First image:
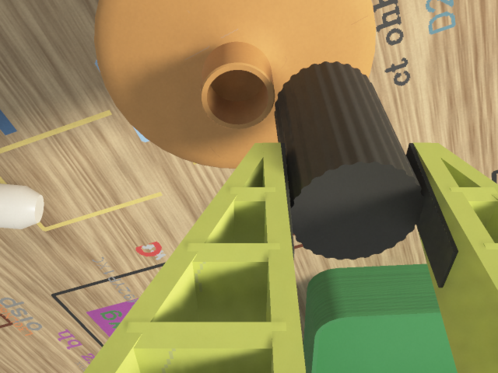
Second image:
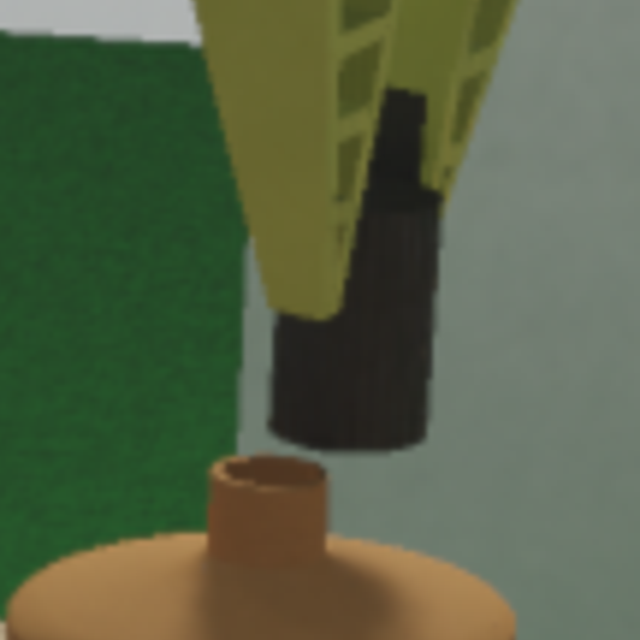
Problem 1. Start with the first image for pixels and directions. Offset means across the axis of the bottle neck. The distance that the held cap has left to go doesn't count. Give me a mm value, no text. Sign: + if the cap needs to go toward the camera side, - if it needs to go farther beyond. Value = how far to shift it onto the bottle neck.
5.2

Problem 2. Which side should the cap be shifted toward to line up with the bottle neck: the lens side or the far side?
the lens side

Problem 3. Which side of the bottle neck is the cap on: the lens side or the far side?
the far side

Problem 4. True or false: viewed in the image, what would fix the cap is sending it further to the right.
False

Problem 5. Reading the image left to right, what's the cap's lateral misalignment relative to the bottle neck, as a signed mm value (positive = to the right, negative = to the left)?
+16.8 mm
